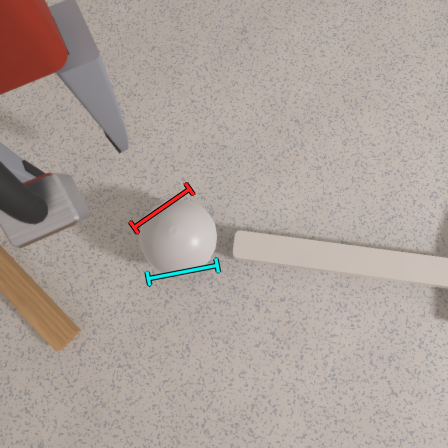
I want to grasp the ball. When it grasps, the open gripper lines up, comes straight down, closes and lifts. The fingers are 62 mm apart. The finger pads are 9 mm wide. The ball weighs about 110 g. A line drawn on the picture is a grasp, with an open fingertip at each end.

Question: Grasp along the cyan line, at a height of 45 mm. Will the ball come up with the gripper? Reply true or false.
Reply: false
